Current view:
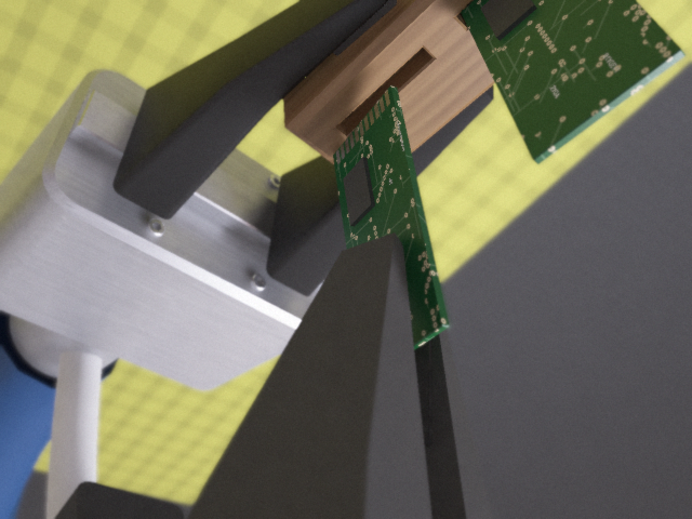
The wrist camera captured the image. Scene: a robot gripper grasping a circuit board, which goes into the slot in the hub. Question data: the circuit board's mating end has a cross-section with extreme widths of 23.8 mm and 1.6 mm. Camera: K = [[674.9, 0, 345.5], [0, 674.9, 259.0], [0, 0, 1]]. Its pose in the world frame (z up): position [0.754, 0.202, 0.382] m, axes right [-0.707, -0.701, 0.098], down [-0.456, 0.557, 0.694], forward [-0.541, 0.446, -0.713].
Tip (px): [363, 122]
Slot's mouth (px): [382, 94]
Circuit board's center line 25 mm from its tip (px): [380, 219]
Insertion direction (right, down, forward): [-0.09, -0.70, 0.71]
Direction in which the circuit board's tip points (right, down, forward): [-0.13, -0.86, 0.49]
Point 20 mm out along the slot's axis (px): [396, 149]
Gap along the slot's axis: 3 mm
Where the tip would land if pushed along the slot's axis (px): [361, 115]

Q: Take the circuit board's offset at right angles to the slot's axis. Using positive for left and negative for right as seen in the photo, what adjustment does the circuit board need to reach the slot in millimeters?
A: -5 mm

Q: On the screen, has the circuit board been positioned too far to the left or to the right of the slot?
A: It has been positioned too far to the left.

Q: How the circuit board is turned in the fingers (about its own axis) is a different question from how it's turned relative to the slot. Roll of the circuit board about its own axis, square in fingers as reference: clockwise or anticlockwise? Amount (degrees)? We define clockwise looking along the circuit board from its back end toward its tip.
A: Anticlockwise, 31°

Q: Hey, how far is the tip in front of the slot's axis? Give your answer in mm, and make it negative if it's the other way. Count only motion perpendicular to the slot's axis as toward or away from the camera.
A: -4

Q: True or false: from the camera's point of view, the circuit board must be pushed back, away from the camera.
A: False

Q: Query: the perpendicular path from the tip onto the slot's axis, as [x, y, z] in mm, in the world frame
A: [0.3, -6.6, 0.1]

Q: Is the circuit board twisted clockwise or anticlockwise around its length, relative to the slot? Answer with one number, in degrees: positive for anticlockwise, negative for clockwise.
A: 16

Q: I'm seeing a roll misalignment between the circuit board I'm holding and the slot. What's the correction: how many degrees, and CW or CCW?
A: 16° CW

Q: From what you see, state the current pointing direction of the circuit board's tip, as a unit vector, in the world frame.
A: [0.21, -0.17, -0.96]

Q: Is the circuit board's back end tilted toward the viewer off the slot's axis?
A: No

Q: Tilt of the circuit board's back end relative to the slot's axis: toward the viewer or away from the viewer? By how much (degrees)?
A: Away, 16°
